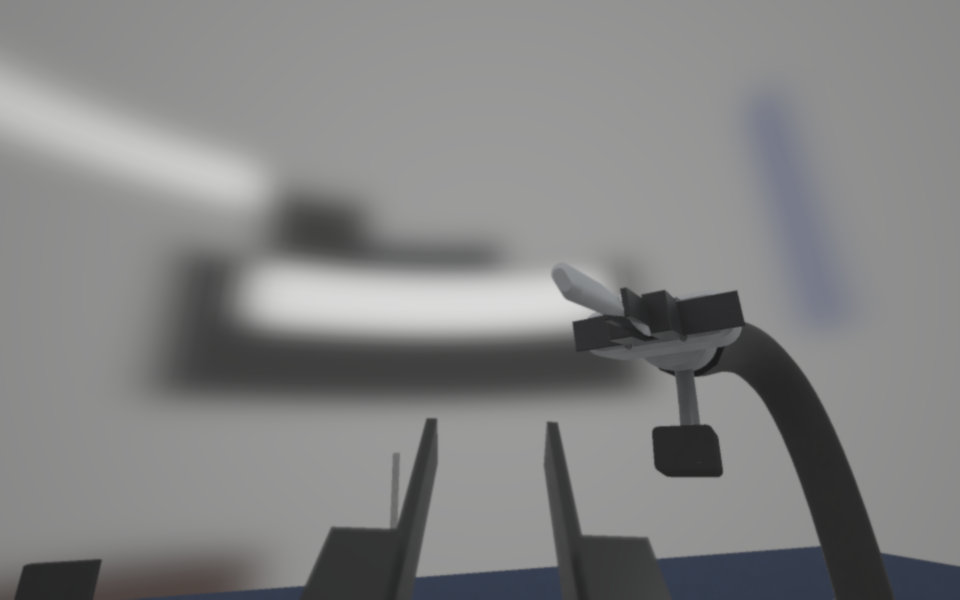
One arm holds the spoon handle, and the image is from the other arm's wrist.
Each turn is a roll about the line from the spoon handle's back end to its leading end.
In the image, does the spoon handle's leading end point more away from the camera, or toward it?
toward
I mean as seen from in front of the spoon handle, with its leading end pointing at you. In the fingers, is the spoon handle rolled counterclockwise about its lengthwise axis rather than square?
yes
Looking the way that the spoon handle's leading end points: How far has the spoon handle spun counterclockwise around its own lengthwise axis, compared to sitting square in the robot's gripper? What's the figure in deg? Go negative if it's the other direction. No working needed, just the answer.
-23
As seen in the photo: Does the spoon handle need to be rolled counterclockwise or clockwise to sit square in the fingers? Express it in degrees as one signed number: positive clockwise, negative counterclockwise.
+23
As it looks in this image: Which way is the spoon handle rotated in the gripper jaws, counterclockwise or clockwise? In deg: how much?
counterclockwise, 23°
